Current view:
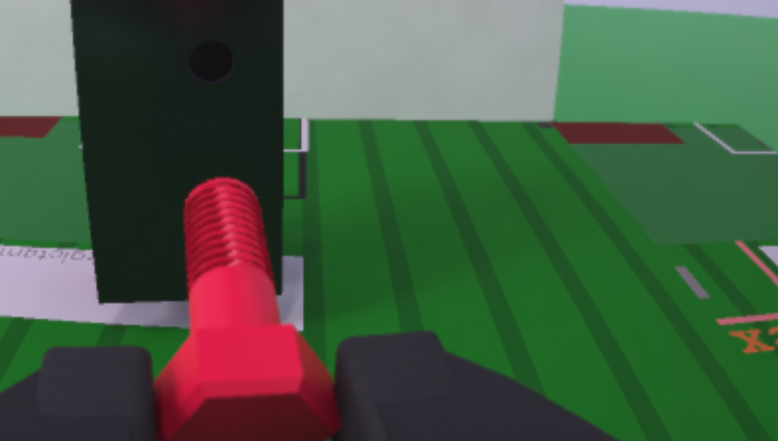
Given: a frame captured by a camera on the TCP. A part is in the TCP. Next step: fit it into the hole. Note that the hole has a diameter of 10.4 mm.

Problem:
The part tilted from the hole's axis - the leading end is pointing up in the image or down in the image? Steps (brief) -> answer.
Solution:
Leading end at (221, 207)
30 mm back along its center line: (242, 383)
If it were straight, that would be at (240, 342)
The difference has a component of 44.1 px down in the image
At about 8.08 px/mm, that's 44.1 / 8.08 = 5.5 mm
Its tail end leans asin(5.5 / 30) = 11° that way, so its leading end points up in the image
Final answer: up

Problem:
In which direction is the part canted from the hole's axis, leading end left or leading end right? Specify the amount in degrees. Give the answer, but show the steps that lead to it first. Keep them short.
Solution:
Leading end at (221, 207)
30 mm back along its center line: (242, 383)
If it were straight, that would be at (240, 342)
The difference has a component of 3.2 px right
At about 10.31 px/mm, that's 3.2 / 10.31 = 0.3 mm
Its tail end leans asin(0.3 / 30) = 1° that way, so its leading end points left
Final answer: left, 1°
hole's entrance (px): (211, 62)
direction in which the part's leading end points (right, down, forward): [-0.08, -0.50, 0.86]

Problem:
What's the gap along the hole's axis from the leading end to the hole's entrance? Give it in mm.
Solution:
Hard to tell from nearly end-on: probably 66 to 84 mm. A look from the side would help.
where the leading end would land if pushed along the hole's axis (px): (201, 60)
